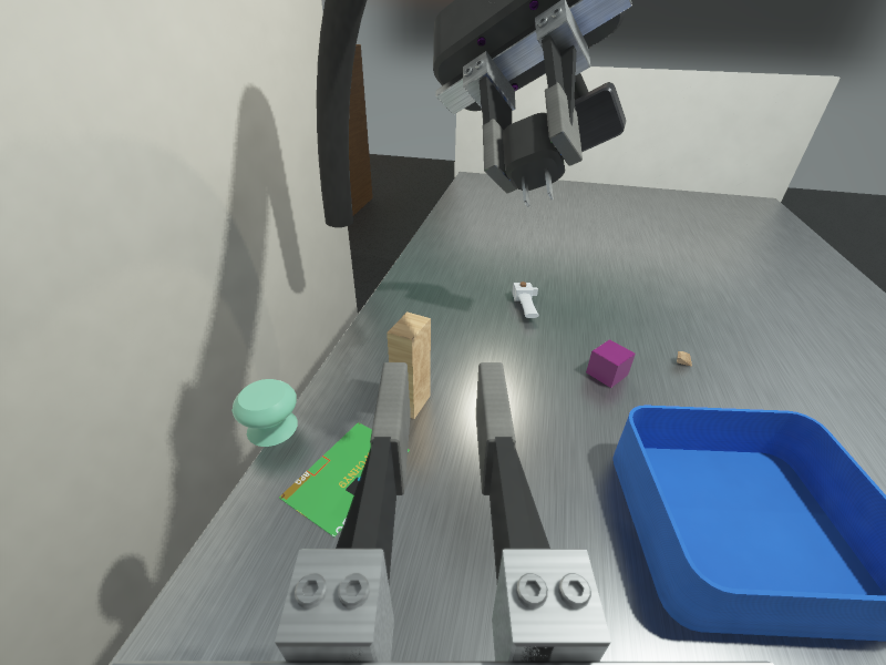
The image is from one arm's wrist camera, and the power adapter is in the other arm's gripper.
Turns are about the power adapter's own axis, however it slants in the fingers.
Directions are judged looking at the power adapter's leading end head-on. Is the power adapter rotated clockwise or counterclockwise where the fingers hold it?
clockwise
